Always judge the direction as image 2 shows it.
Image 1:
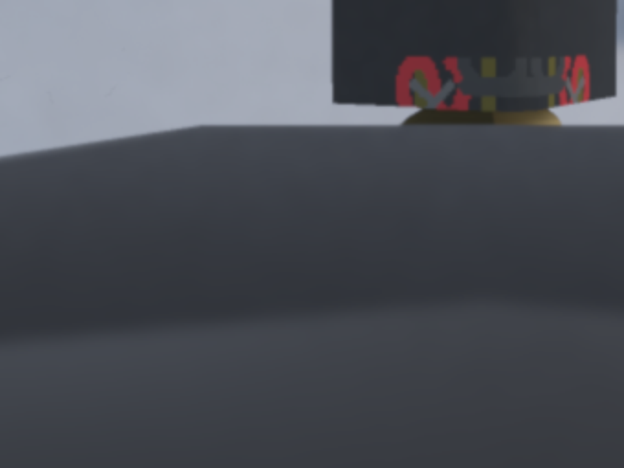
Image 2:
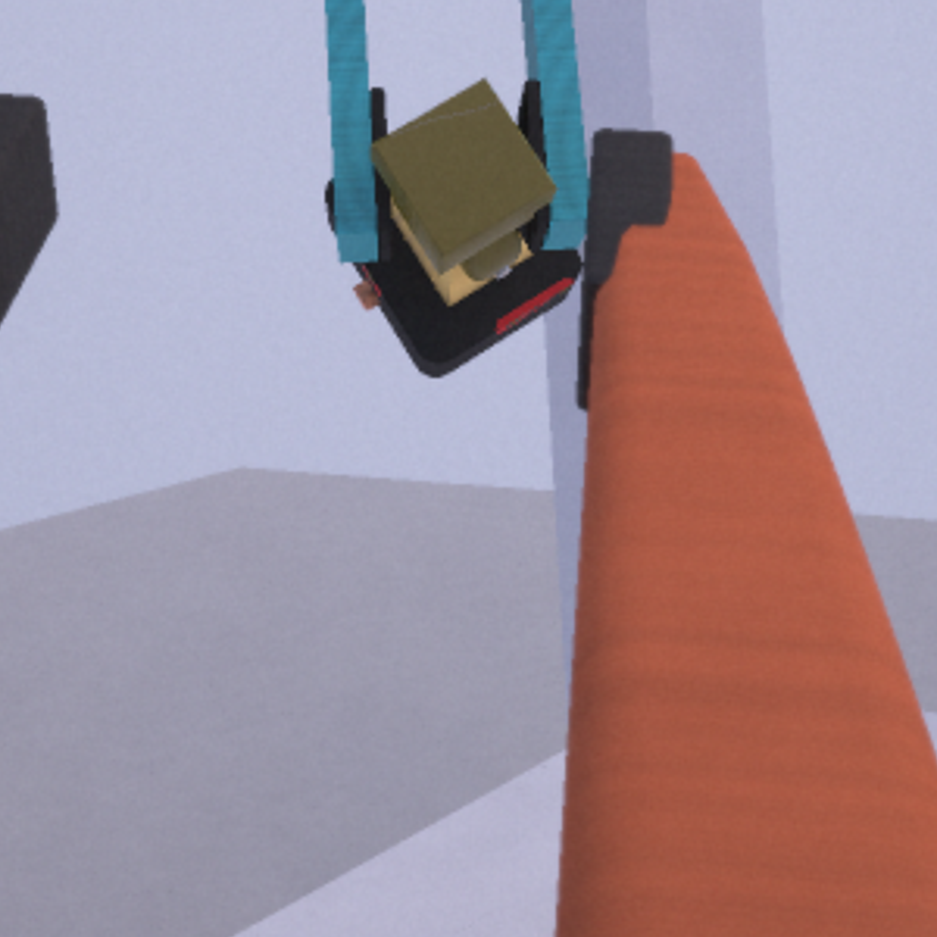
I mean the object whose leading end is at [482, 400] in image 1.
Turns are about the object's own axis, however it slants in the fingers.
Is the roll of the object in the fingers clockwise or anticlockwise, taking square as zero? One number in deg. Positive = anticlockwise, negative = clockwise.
28.2
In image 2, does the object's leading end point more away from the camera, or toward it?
Toward
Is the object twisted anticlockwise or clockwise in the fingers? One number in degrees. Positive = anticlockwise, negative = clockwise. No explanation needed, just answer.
28.2
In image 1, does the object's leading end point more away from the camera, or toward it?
Away
